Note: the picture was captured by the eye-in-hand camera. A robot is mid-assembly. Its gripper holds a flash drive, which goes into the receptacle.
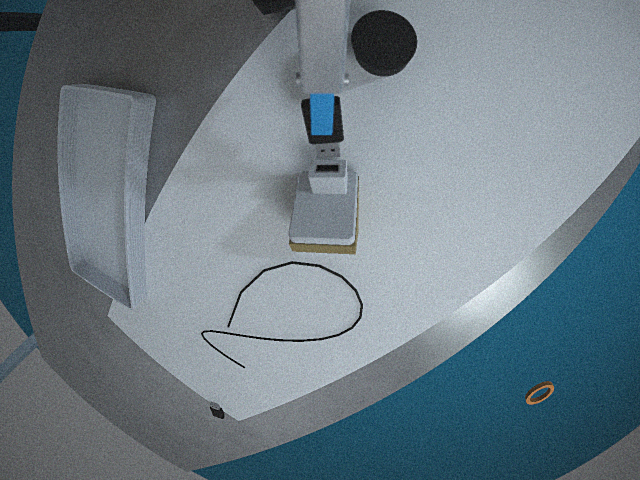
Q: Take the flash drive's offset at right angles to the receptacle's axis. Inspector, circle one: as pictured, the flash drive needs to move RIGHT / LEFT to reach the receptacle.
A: Left

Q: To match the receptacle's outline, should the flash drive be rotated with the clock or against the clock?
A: with
